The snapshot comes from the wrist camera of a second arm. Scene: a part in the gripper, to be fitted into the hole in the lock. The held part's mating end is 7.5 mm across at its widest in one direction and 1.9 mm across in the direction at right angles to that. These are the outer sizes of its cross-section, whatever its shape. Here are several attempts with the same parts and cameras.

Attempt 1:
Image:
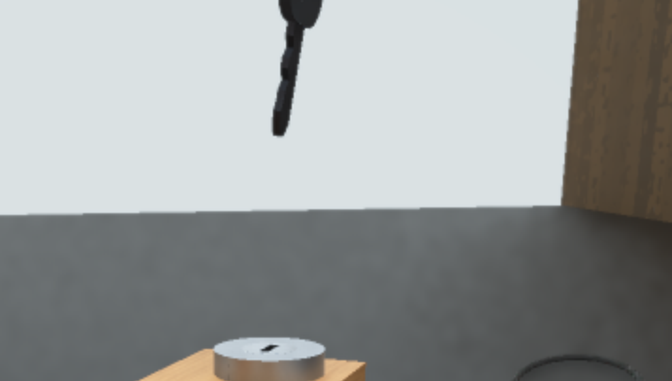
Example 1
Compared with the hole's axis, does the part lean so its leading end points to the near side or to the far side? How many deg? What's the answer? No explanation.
2.6 degrees to the near side
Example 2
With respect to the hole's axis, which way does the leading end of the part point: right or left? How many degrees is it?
9.4 degrees left
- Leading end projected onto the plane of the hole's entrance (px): [276, 342]
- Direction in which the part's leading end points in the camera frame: [-0.16, 0.96, 0.24]

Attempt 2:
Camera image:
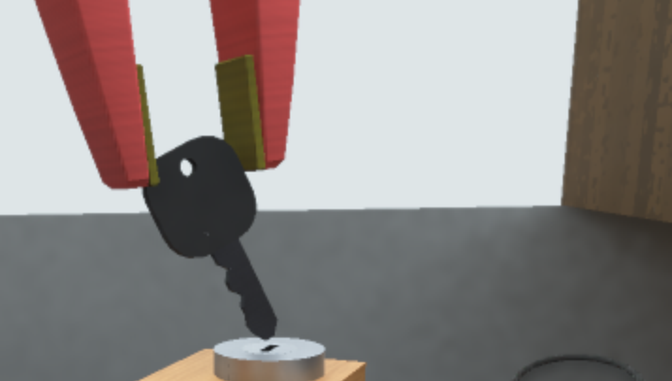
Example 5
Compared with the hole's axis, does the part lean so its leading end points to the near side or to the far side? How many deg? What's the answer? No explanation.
5.3 degrees to the far side
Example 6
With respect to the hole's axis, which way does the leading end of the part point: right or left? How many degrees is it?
25.3 degrees right
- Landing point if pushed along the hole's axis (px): [268, 348]
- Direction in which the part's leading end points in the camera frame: [0.43, 0.84, 0.32]

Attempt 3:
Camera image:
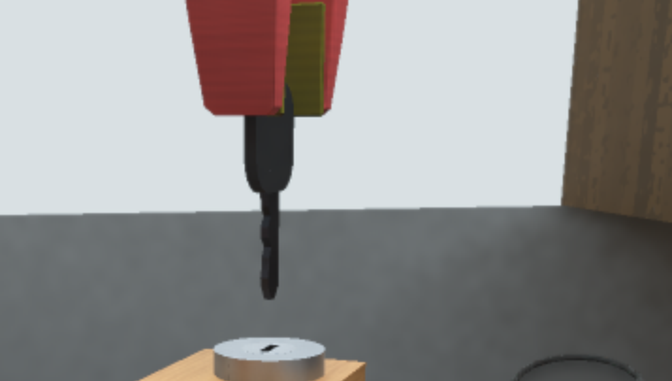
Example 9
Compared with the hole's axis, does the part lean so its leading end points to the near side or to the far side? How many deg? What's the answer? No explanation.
0.0 degrees
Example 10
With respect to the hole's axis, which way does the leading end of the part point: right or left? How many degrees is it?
0.0 degrees
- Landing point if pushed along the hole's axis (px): [269, 348]
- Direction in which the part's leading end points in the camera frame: [0.00, 0.96, 0.29]

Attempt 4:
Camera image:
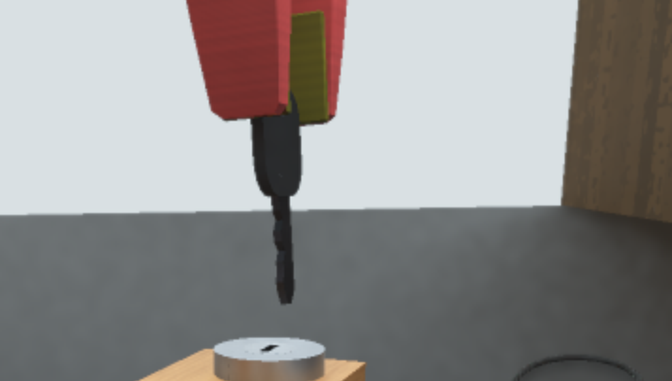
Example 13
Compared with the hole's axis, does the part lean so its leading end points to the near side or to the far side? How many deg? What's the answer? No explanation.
4.7 degrees to the near side
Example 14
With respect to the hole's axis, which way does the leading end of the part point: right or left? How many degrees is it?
3.5 degrees right
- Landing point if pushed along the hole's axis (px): [285, 349]
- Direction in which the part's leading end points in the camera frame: [0.06, 0.98, 0.20]

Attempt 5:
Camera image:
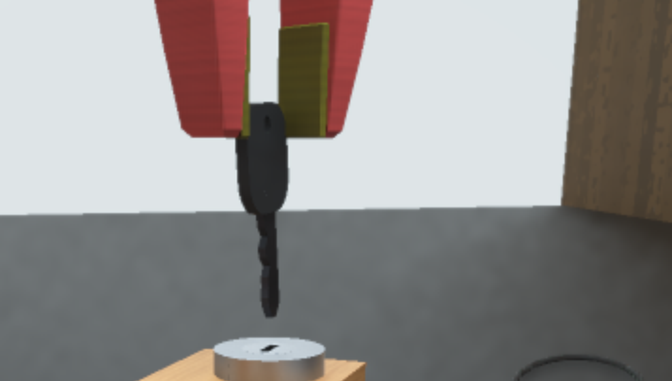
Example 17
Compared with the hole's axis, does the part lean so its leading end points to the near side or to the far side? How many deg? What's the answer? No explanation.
1.0 degrees to the far side
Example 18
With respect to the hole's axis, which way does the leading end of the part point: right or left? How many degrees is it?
3.0 degrees right
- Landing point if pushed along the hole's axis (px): [270, 346]
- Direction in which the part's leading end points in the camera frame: [0.06, 0.95, 0.30]

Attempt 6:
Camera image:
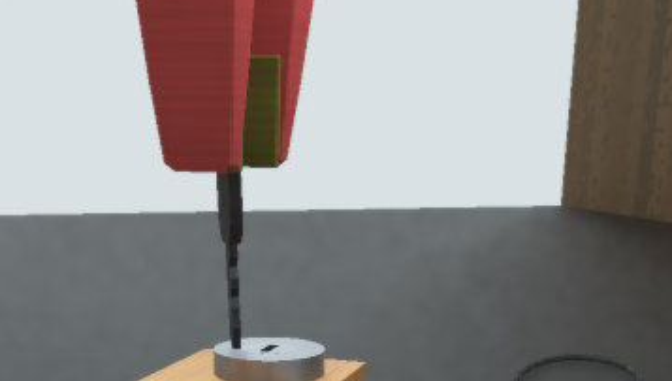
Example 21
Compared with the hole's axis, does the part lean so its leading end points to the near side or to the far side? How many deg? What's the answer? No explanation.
2.1 degrees to the near side
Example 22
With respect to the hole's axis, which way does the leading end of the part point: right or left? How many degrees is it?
2.4 degrees right
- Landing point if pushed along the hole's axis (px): [236, 350]
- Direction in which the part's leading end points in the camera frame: [0.05, 0.97, 0.25]

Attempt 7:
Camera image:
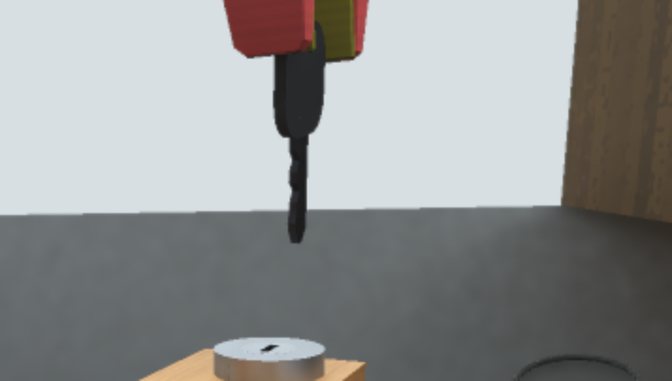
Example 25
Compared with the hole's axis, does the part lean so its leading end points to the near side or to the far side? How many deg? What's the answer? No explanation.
7.3 degrees to the far side
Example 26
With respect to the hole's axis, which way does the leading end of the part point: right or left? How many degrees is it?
0.6 degrees left
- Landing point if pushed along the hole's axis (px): [295, 343]
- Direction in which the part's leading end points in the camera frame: [0.00, 0.91, 0.40]

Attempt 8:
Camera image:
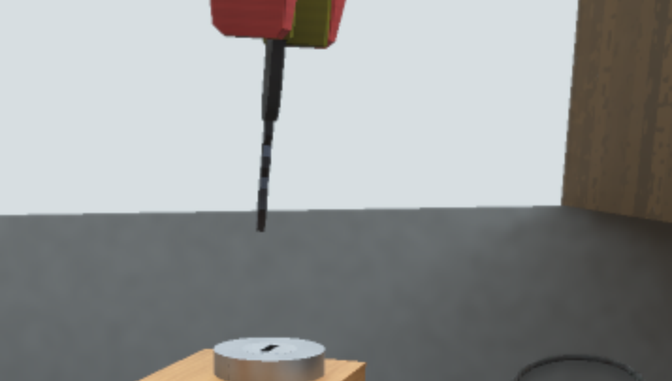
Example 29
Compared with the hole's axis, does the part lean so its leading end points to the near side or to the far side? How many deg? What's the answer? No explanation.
1.7 degrees to the far side
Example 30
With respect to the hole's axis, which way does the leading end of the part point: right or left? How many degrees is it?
4.7 degrees left
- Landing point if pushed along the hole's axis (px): [259, 347]
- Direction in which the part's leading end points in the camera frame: [-0.08, 0.95, 0.32]
